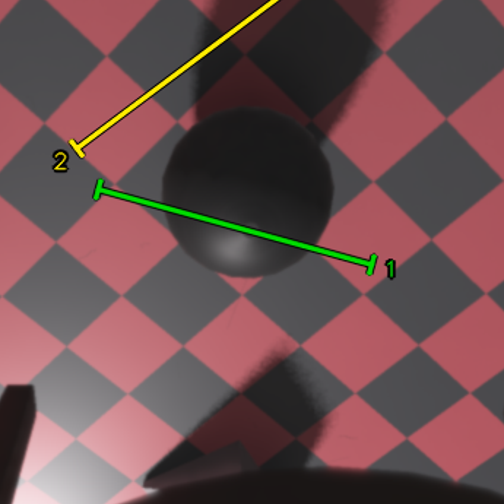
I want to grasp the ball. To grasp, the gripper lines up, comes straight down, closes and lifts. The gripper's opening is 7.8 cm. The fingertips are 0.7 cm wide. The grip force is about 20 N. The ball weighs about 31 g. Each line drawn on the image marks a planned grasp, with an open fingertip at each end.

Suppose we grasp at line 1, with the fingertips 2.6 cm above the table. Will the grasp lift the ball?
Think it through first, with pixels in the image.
Open fingertips: (98, 189) and (371, 264)
Way in: clear.
The fingers overlap it by 1.9 cm from their tips.
Width at the pads: 4.3 cm
Once gripped, the pads press on it about 20° from head-on.
Weight: about 31 g
Center of mass: (247, 193), 0.9 cm horizontally from the middle of where it's gripped
The pads can hold that.
Answer: Yes.
